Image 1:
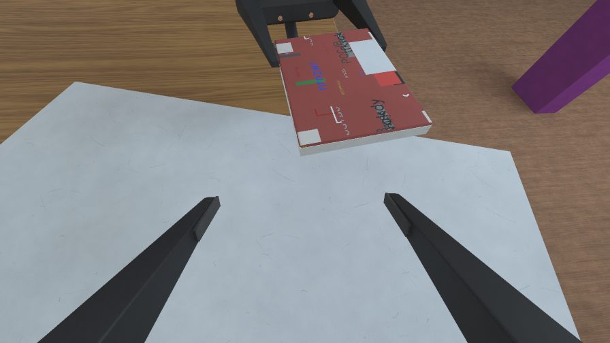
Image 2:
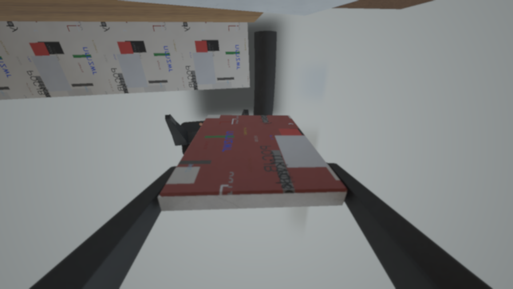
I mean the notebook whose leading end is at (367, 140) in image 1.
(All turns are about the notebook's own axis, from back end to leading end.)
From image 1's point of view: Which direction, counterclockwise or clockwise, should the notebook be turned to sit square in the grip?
Clockwise
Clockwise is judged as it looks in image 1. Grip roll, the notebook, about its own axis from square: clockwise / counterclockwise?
Counterclockwise
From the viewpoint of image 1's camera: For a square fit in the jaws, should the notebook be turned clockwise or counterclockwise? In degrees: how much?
Clockwise, 1.9 degrees
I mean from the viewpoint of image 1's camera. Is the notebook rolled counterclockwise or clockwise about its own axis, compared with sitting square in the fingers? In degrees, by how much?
Counterclockwise, 1.9 degrees
